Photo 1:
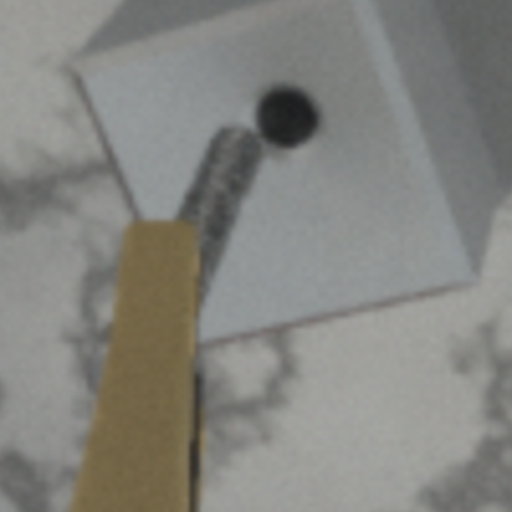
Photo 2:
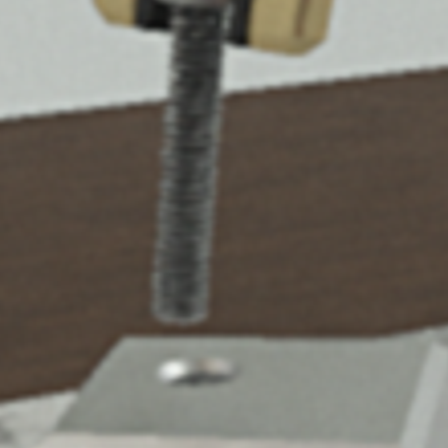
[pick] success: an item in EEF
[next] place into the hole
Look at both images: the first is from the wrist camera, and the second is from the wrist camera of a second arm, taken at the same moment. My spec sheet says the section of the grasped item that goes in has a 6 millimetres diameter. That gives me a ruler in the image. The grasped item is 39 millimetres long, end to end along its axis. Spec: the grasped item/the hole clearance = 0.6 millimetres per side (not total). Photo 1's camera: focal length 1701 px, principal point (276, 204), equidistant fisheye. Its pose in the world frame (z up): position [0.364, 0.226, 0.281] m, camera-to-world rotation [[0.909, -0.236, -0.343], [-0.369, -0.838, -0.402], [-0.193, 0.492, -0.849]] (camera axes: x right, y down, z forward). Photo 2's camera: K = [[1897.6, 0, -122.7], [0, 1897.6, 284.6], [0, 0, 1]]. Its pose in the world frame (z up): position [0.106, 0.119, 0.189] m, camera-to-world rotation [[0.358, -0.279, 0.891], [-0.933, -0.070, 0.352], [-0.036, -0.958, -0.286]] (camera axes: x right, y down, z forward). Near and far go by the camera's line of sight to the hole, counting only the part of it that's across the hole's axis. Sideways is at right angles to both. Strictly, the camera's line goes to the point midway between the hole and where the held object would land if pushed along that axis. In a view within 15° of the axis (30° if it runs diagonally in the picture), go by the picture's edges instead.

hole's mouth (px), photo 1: (283, 122)
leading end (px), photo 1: (238, 146)
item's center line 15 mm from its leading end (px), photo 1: (202, 228)
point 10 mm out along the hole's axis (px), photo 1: (262, 159)
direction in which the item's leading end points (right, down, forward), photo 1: [0.22, -0.56, 0.80]
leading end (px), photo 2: (178, 313)
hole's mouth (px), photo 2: (199, 371)
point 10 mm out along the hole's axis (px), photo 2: (194, 284)
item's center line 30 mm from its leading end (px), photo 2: (197, 41)
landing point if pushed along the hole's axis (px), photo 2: (182, 380)
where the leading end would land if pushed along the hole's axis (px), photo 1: (255, 118)

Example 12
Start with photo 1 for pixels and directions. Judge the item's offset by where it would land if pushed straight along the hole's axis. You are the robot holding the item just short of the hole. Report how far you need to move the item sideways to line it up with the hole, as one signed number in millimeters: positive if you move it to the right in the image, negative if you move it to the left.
+2.9 mm

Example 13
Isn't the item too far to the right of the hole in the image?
No

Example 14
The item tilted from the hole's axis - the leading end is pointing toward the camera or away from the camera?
toward

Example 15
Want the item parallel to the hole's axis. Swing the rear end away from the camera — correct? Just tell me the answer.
no
